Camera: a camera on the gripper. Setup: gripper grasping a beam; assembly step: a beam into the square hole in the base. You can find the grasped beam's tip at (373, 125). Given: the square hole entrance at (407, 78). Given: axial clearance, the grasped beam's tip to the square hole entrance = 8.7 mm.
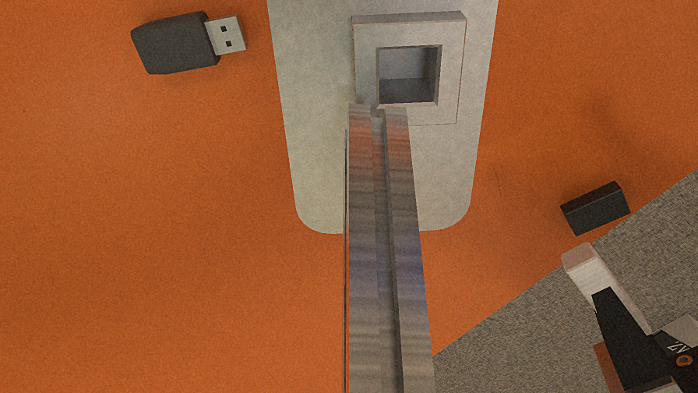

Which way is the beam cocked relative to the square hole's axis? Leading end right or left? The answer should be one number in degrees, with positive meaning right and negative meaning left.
+4
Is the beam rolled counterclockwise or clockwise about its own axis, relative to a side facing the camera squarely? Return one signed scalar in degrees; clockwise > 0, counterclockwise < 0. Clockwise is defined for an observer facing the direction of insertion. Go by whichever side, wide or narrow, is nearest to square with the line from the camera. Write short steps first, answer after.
Across its leading end, its midline runs from (346, 123) to (400, 127)
Square to the camera, that would run from (346, 127) to (401, 124)
So it's rolled about 10° clockwise
Answer: +10
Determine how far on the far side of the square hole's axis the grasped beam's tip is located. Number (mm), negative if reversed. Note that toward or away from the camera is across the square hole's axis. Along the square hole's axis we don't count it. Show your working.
Leading end at (373, 125), square hole at (407, 78)
Gap along the axis ≈ 8.7 mm
Pushed straight in, it lands at (372, 111)
Its miss has a component of 25.7 px away from the camera
Scale that way ≈ 3.33 px/mm
Offset = 25.7 / 3.33 = 7.7 mm
Answer: +7.7
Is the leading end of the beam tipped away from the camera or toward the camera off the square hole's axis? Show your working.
Leading end at (373, 125)
50 mm back along its center line: (381, 300)
If it were straight, that would be at (385, 250)
The difference has a component of 59.2 px away from the camera
At about 3.67 px/mm, that's 59.2 / 3.67 = 16.1 mm
Its back end leans asin(16.1 / 50) = 19° that way, so its leading end points toward the camera
Answer: Toward
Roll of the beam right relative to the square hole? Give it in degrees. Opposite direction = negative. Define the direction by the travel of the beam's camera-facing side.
+8
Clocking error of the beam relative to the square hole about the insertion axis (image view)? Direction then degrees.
CW 8 deg
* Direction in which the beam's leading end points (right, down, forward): [0.00, -0.82, 0.58]
